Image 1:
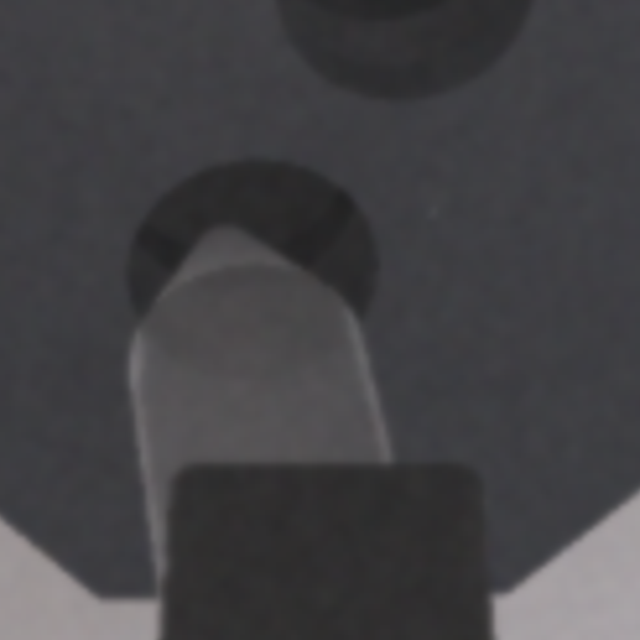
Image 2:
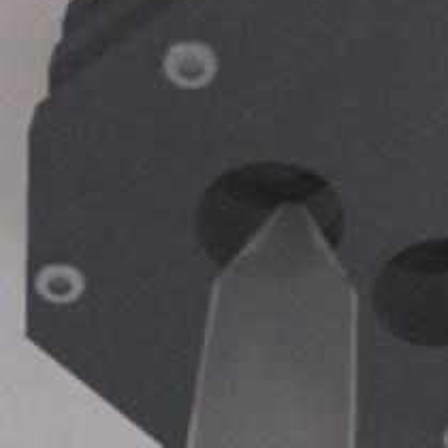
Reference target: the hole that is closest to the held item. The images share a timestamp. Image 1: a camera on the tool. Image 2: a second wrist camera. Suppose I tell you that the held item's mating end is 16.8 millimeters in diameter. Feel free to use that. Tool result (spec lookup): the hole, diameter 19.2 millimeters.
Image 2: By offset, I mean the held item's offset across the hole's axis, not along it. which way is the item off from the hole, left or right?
right
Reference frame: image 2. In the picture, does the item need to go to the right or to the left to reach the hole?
It needs to go to the left.
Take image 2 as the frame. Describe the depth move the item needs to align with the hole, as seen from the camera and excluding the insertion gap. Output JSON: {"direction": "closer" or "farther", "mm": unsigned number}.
{"direction": "farther", "mm": 2}
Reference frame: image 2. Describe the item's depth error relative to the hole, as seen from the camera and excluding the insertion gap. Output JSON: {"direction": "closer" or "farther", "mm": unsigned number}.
{"direction": "closer", "mm": 2}
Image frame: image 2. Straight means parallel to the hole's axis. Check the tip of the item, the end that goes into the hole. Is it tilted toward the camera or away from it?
Toward the camera
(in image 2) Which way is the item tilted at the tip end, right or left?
Right
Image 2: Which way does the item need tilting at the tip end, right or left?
Left
